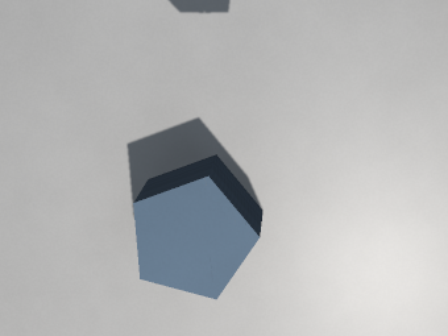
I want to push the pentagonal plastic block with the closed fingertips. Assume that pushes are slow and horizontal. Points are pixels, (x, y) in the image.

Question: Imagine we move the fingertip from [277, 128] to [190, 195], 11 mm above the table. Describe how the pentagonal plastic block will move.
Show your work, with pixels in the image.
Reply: In the image, it goes mostly left.
The center of mass is at [196, 225].
The push's line passes above the center of mass.
Pushing left, above the center of mass, turns it counterclockwise.
Answer: It slides, and turns counterclockwise by about 40° (seen from above).
